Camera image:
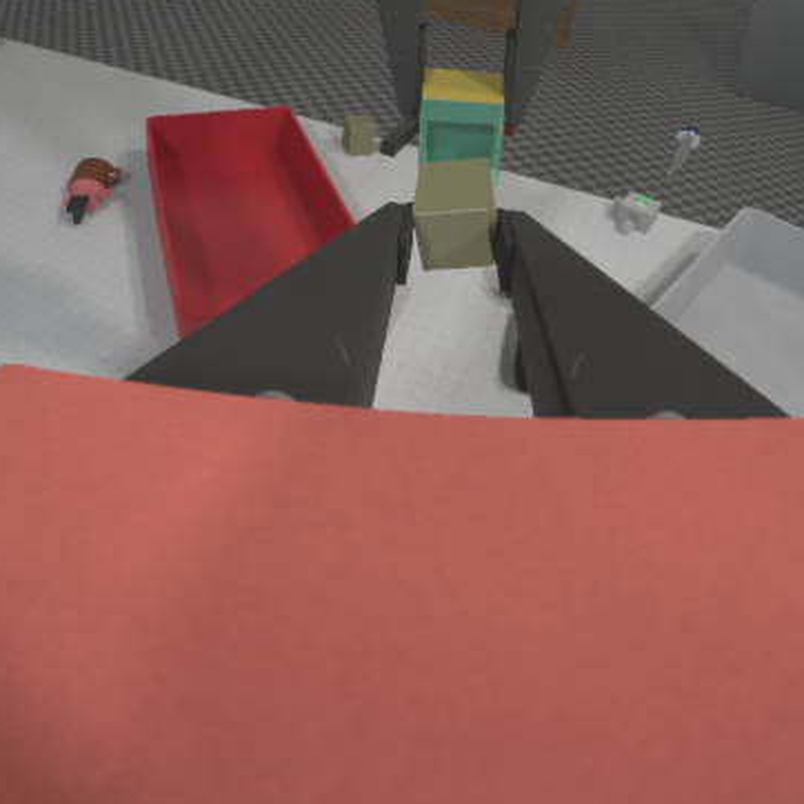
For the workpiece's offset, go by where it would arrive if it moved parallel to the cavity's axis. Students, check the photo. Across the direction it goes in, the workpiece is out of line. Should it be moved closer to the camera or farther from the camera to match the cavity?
Farther
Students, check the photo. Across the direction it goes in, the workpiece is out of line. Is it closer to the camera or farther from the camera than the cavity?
Closer
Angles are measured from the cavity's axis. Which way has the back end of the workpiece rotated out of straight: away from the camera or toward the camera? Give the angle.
Toward the camera, 3°
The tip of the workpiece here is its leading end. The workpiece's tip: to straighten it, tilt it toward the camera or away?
Toward, by 3°.
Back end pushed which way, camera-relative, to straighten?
Away from the camera.
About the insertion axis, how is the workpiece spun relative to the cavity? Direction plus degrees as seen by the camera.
CCW 12°
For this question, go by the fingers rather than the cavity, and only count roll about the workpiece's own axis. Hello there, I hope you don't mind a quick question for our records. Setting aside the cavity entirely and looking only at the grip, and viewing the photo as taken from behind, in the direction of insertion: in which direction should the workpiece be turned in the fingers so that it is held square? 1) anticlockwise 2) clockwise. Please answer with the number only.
2
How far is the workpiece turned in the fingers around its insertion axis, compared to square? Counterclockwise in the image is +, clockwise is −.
12°
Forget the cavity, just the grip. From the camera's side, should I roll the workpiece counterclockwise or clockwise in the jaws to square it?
clockwise
